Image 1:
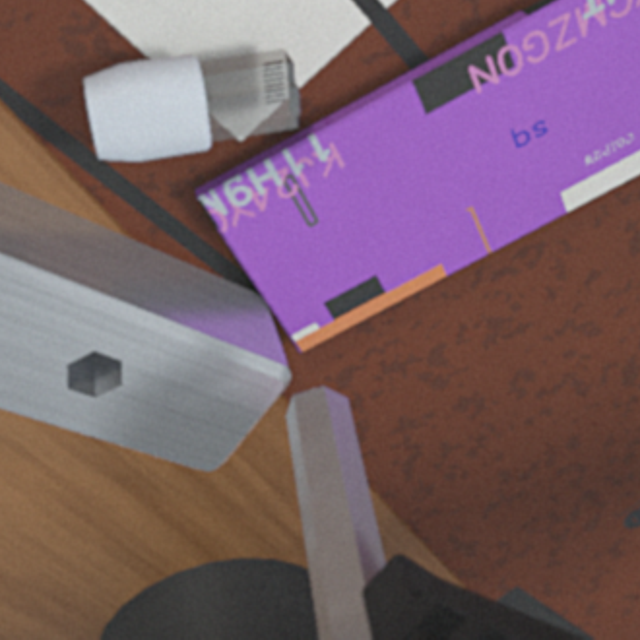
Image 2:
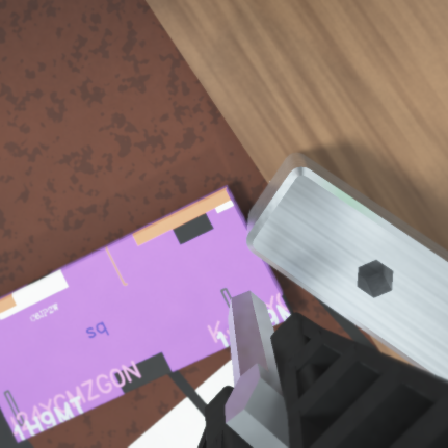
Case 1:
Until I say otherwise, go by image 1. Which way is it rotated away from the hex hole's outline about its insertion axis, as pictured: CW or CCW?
CW

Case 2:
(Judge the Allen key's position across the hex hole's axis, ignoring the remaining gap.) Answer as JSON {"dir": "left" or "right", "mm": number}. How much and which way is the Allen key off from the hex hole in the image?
{"dir": "right", "mm": 33.7}

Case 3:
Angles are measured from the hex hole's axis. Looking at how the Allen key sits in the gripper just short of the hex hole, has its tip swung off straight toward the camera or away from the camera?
Its tip has swung 6.8° toward the camera.

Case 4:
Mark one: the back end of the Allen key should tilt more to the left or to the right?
right

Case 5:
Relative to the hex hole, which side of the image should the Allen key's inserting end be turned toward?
Left

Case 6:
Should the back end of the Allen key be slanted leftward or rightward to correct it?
It should be slanted rightward.
